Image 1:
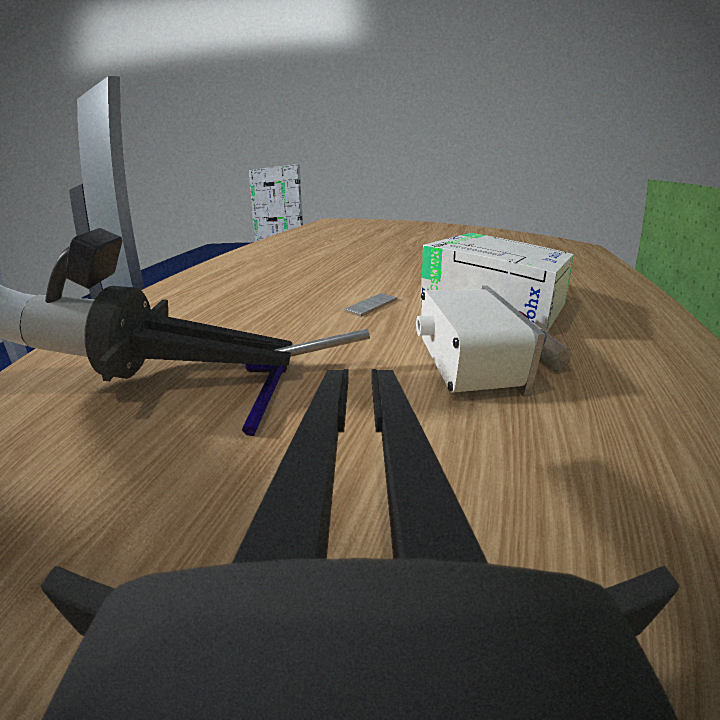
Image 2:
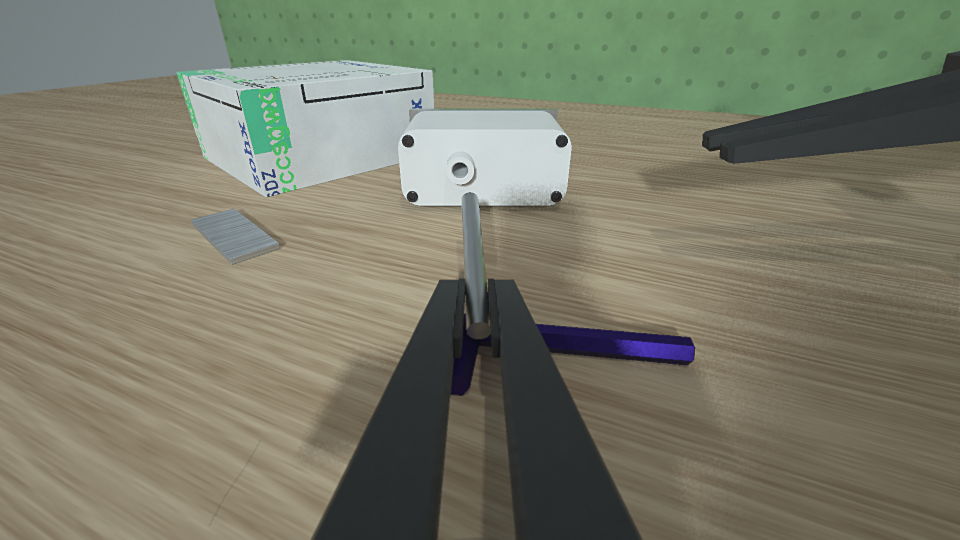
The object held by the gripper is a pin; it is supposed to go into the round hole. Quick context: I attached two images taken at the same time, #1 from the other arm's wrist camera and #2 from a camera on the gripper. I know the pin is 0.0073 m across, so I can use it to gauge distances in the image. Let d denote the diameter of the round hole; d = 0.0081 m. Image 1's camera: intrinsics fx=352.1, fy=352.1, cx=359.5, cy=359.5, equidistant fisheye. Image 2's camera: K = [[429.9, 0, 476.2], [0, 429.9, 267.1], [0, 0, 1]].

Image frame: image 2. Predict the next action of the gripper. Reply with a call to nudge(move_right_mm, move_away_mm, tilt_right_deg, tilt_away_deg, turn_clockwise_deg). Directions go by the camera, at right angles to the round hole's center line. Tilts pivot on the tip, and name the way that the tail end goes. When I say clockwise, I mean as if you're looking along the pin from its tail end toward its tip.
nudge(-5.5, -1.0, -4, -9, 0)
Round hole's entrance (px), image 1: (418, 325)
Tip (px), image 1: (368, 333)
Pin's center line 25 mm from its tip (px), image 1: (332, 341)
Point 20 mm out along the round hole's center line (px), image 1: (390, 327)
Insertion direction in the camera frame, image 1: [1.00, -0.06, 0.06]
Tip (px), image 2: (469, 199)
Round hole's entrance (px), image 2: (460, 170)
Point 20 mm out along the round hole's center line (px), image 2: (458, 184)
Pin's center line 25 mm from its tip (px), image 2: (472, 232)
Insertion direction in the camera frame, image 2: [0.00, -0.50, 0.86]
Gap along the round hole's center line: 35.4 mm
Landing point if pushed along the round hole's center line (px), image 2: (470, 173)
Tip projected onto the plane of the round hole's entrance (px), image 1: (420, 331)
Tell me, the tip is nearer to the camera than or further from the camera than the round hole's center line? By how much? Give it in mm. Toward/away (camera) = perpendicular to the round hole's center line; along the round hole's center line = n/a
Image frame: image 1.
Nearer, 4.2 mm
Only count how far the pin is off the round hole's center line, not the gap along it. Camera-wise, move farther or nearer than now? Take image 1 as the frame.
Farther
